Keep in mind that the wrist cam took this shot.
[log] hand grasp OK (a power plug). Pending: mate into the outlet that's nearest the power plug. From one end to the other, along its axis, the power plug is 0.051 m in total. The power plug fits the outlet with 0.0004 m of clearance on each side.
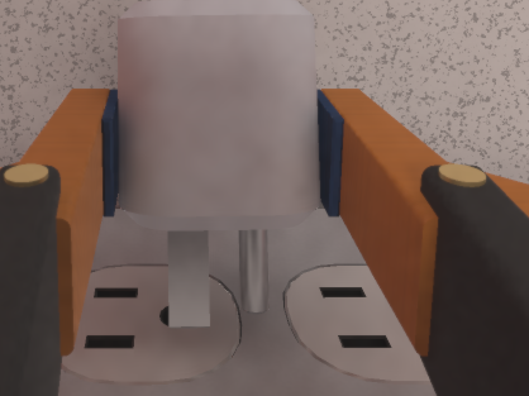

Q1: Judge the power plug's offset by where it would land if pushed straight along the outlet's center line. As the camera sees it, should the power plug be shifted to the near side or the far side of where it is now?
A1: the far side

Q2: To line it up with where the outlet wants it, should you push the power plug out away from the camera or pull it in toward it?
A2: Push out

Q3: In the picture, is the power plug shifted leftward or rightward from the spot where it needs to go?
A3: It's shifted rightward.

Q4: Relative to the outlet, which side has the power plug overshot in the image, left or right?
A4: Right

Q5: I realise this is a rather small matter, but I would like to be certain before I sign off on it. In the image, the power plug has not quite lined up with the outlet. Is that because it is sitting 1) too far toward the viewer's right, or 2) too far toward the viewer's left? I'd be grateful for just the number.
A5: 1

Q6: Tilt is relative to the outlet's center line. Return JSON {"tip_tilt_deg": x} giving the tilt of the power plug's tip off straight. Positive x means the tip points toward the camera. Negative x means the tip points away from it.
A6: {"tip_tilt_deg": 14}

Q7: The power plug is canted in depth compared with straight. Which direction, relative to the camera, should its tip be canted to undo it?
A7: Away from the camera

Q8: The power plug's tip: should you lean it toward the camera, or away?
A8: away
